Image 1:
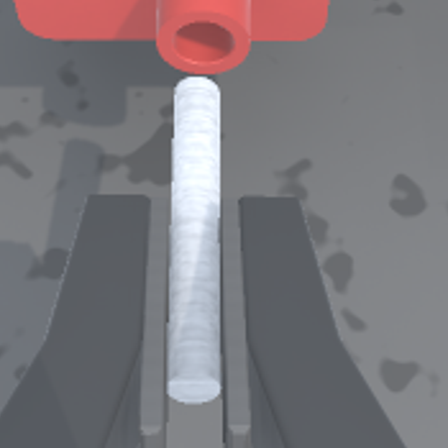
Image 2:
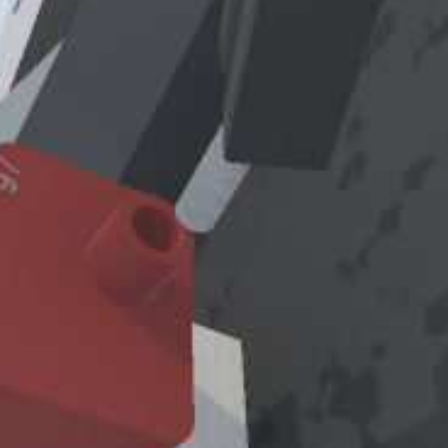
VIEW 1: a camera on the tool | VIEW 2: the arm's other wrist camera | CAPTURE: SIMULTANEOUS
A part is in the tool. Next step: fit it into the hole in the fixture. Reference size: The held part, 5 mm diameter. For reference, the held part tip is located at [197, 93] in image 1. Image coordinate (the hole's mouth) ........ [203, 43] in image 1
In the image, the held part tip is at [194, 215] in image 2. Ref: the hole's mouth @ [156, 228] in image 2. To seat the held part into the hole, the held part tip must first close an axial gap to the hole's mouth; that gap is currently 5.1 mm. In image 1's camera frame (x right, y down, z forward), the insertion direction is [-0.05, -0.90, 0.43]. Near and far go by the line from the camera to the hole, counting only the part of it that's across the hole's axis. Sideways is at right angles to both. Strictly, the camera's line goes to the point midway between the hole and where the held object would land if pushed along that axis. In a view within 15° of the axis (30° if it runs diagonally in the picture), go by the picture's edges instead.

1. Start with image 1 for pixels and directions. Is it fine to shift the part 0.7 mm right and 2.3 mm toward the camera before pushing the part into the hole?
No. Tilt the part's tail end 9.6° away from the camera, pivoting on its tip. Then make that move, and slide it straight in.
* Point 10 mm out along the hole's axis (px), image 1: [204, 117]
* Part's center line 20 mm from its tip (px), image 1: [195, 229]
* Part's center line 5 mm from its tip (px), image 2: [210, 188]
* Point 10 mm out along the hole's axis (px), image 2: [199, 179]
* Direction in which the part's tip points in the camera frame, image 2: [-0.24, 0.69, 0.68]
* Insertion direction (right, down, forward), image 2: [-0.39, 0.65, 0.65]
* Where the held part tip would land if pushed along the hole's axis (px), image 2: [173, 239]
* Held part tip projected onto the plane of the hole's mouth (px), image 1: [197, 57]
